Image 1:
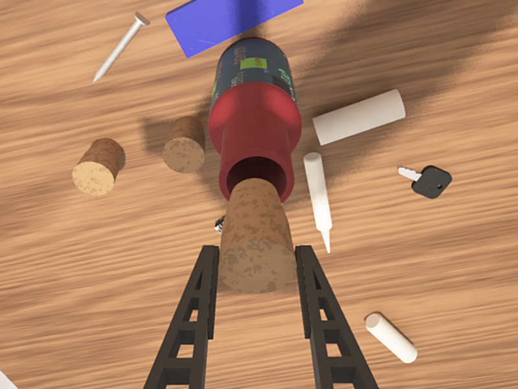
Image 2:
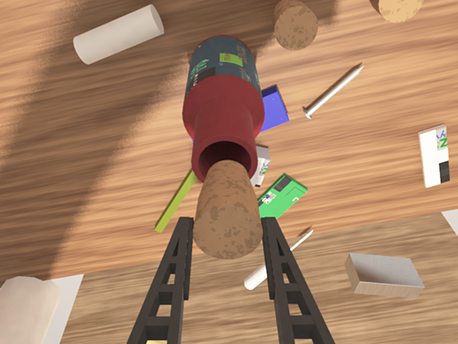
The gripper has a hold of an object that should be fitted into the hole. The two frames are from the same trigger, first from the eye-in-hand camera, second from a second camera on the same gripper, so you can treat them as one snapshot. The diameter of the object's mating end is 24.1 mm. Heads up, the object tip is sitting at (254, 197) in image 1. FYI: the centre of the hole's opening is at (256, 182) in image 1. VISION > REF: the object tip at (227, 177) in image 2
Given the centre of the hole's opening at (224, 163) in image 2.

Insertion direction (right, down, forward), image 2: [-0.02, -0.58, 0.81]
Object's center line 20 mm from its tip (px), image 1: (255, 232)
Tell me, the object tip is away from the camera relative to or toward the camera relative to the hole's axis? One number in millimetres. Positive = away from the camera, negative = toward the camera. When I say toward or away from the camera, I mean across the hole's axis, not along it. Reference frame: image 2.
0.3
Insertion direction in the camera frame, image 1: [-0.02, -0.58, 0.81]
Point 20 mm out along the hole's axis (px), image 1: (257, 212)
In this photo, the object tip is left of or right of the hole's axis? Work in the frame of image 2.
Right
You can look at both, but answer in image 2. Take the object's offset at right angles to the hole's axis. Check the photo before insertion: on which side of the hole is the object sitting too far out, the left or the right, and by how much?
The right, 1.1 mm
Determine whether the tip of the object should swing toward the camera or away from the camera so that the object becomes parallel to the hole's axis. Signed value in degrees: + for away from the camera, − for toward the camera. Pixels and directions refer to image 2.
-2.9
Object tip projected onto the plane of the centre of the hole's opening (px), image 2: (227, 164)
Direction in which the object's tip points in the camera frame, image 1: [-0.04, -0.62, 0.78]
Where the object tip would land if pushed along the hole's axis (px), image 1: (254, 181)
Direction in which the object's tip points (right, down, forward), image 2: [-0.01, -0.54, 0.84]
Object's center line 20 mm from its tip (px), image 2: (227, 205)
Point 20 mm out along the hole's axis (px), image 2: (225, 190)
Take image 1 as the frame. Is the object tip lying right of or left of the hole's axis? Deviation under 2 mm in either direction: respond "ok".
ok
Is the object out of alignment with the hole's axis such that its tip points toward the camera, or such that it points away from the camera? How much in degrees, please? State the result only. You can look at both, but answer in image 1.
2.9° toward
